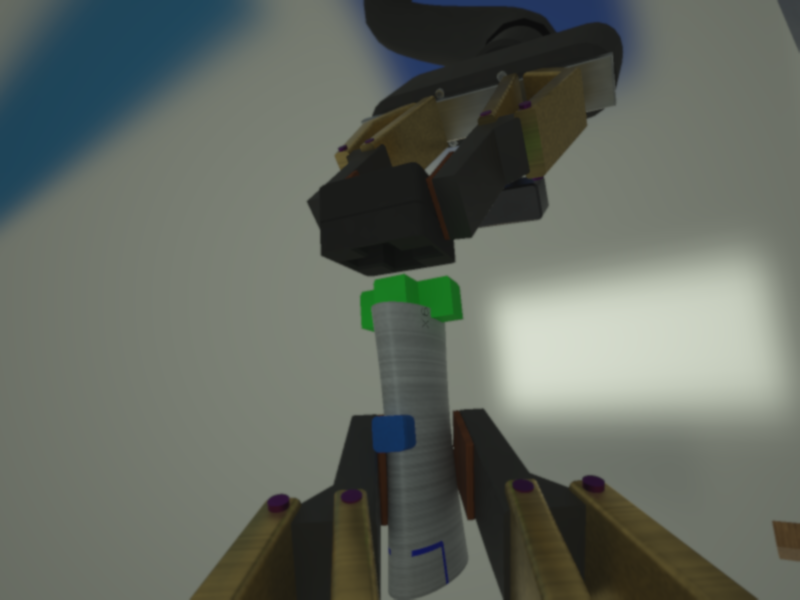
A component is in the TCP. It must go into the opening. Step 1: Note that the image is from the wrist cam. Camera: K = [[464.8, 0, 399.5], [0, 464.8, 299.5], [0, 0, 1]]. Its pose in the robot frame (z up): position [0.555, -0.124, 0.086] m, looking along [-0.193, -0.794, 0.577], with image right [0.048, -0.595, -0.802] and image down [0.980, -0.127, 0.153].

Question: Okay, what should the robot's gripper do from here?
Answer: Tilt the component's back end 2.5° further from the camera, pivoting on its leading end. Shift the component 5.4 mm to the left and 7.5 mm further from the camera. Then push it straight in.

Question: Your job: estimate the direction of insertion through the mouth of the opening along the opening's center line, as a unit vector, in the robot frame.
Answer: [-1.00, 0.00, 0.01]

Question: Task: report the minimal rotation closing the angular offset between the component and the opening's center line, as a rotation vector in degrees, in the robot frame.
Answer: [0, -2, -1]

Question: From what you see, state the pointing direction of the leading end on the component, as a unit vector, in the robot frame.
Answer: [-1.00, -0.02, 0.05]

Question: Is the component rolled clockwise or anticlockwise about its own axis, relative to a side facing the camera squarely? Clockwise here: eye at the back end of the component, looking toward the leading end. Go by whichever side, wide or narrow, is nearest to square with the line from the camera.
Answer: anticlockwise

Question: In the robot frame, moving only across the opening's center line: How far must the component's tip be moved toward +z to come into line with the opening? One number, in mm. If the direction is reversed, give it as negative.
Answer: 8.8

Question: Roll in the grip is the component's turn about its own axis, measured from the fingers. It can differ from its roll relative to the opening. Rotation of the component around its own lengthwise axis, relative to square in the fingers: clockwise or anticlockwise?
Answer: anticlockwise
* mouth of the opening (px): (391, 258)
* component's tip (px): (409, 287)
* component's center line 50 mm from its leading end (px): (421, 445)
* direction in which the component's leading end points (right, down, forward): [-0.07, -0.97, 0.24]
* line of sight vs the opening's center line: 73.6°
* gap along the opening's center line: 12.2 mm
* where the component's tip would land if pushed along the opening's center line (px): (406, 251)
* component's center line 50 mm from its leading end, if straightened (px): (418, 445)
